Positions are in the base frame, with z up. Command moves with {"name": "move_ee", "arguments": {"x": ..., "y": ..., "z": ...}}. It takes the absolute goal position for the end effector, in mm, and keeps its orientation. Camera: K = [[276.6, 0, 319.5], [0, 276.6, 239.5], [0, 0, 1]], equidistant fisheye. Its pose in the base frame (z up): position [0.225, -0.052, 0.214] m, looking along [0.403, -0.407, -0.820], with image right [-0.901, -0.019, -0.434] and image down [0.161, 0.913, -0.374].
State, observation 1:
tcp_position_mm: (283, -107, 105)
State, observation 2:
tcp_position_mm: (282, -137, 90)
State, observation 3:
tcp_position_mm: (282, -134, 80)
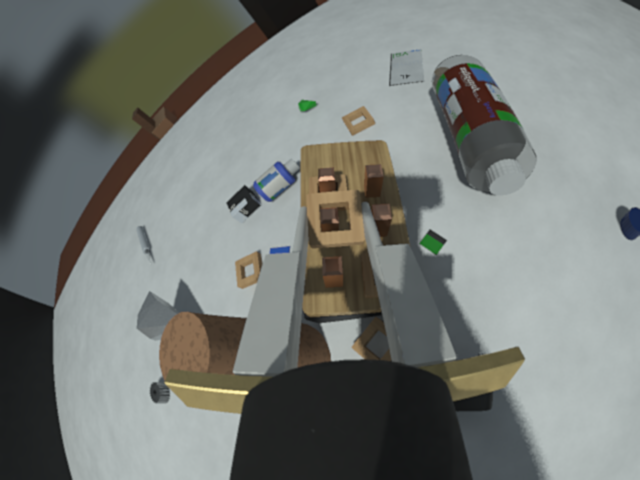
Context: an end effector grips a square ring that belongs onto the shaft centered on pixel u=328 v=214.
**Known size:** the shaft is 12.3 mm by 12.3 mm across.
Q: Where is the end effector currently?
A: (282, -134, 80)
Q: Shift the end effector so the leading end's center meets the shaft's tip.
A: {"name": "move_ee", "arguments": {"x": 293, "y": -149, "z": 64}}
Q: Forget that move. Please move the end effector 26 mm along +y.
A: {"name": "move_ee", "arguments": {"x": 282, "y": -108, "z": 80}}
